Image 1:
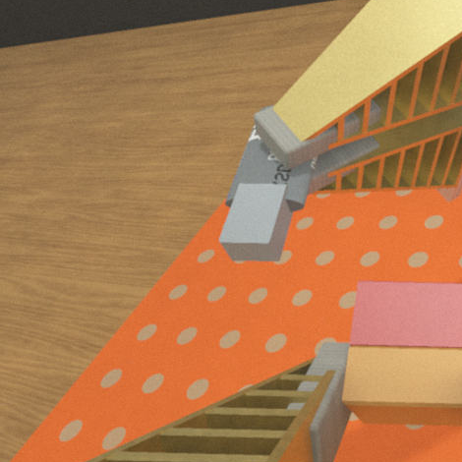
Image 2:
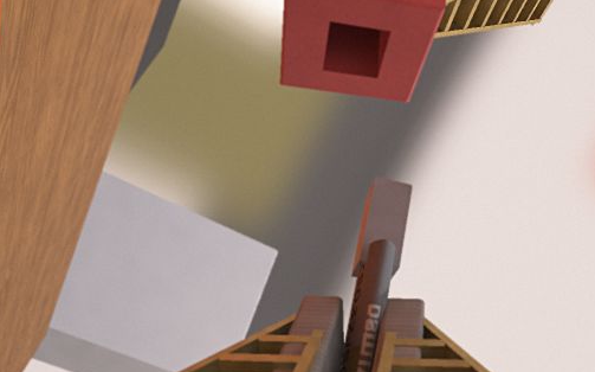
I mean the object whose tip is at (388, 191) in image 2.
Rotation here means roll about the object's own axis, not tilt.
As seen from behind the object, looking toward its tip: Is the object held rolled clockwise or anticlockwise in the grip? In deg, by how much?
14 degrees clockwise
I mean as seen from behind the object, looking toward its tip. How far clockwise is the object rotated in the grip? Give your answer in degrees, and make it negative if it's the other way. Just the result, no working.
14
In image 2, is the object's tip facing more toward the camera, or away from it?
away
